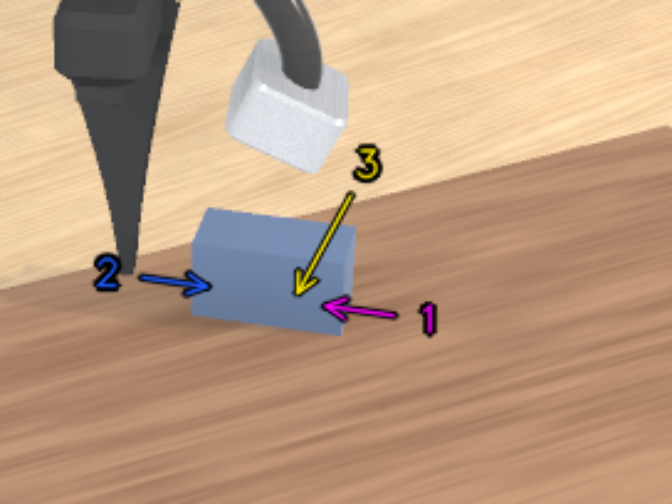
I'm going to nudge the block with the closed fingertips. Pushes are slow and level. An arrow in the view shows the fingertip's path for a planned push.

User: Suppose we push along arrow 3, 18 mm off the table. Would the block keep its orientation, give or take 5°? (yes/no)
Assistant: no
